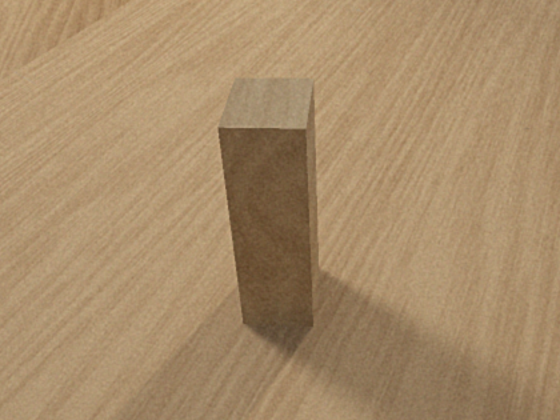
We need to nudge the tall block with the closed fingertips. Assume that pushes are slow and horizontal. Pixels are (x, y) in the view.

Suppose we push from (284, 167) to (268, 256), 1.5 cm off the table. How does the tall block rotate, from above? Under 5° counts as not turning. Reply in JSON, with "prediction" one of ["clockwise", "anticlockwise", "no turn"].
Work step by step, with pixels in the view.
In the view, it goes mostly down.
The center of mass is at (276, 208). Projected to the push's height, it's at (280, 260).
The push's line passes left of the center of mass.
Pushing down, left of the center of mass, turns it counterclockwise.
Answer: {"prediction": "anticlockwise"}
